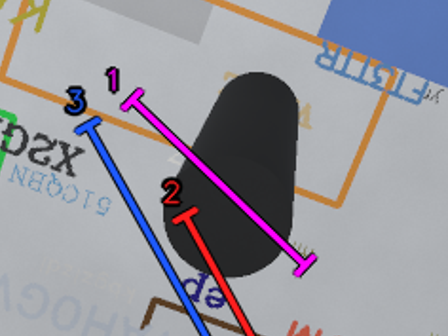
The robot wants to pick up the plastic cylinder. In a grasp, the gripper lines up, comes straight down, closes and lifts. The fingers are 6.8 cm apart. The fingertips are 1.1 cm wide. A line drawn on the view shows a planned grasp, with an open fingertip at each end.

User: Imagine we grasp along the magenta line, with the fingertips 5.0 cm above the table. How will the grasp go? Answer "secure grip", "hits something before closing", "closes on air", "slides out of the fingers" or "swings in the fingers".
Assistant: secure grip
